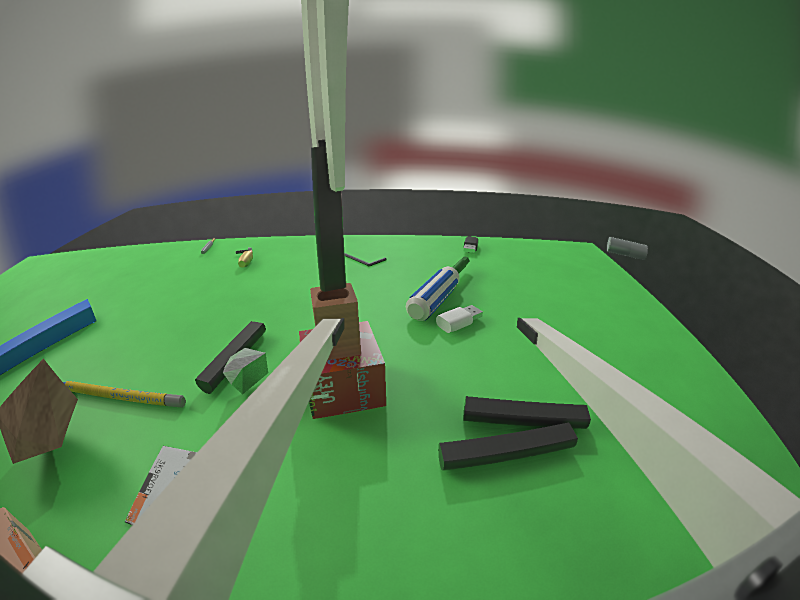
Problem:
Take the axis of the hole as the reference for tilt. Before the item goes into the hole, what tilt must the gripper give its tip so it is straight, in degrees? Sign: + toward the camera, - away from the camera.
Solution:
-6°
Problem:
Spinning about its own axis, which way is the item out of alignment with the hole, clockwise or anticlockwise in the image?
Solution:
It's out anticlockwise.
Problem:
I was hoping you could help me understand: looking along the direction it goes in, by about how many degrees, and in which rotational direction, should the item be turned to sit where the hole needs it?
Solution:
13° clockwise
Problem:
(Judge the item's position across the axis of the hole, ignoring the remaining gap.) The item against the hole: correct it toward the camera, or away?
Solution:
toward the camera
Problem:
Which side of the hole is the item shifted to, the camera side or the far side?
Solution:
The far side, 4.0 mm.
